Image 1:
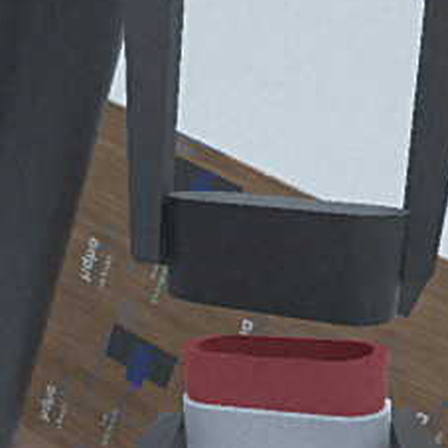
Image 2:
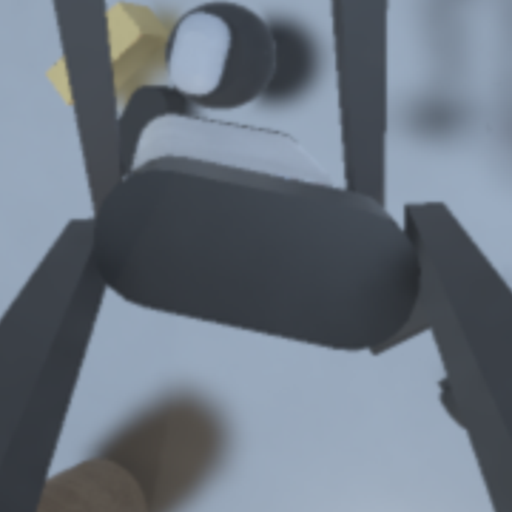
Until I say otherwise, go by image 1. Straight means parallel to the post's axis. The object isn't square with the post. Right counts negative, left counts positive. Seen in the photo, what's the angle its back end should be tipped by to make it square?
5°
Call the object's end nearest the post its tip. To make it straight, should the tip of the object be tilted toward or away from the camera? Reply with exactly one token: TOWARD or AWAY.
TOWARD
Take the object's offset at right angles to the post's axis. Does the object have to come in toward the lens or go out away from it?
out
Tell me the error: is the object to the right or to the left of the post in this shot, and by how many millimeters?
To the left, 0.9 millimeters
